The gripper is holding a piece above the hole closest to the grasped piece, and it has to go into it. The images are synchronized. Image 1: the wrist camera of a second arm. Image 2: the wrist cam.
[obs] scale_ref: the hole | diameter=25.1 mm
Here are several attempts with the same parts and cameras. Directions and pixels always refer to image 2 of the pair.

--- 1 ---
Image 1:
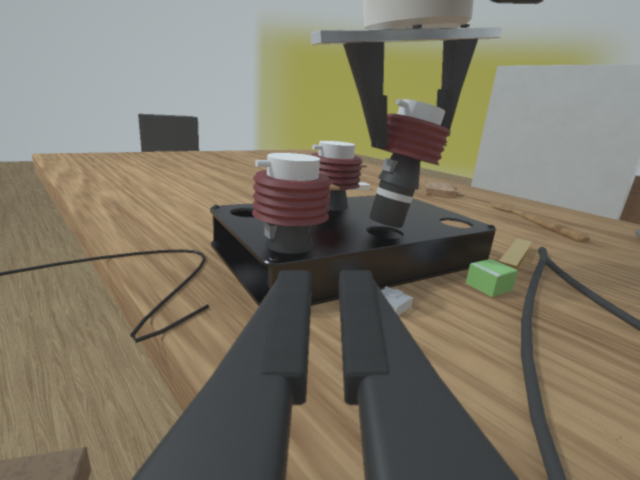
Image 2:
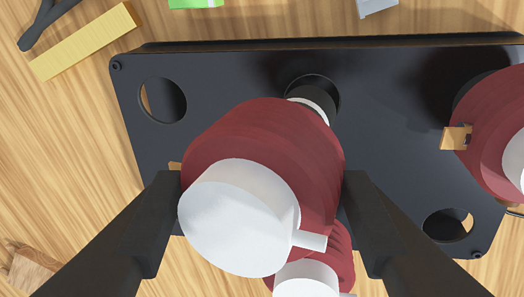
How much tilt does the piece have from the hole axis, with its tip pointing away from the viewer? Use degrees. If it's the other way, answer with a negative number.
1
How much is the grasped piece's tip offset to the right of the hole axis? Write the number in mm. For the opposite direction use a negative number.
-1
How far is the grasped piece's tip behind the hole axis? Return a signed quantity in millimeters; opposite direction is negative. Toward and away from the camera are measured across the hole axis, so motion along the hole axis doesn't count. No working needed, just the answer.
2
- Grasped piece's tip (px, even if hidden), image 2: x=309, y=111
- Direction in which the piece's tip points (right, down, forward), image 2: [0.36, -0.46, 0.81]
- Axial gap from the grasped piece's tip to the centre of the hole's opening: 6 mm

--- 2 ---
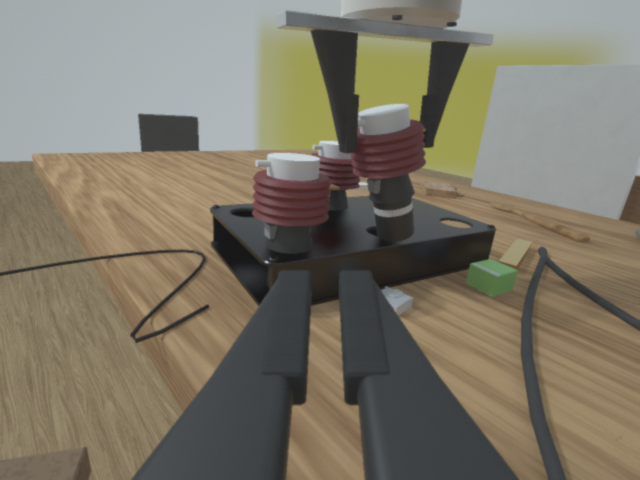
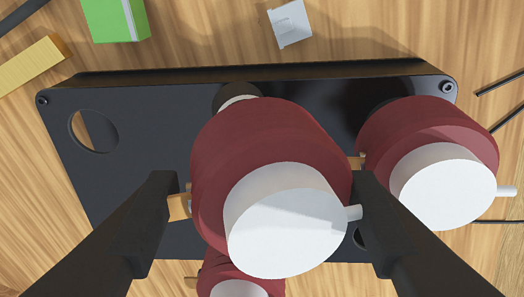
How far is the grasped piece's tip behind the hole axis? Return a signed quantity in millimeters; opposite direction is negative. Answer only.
-13
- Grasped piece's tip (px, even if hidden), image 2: x=238, y=106
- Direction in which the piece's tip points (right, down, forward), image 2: [-0.21, -0.50, 0.84]
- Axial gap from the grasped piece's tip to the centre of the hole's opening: 4 mm
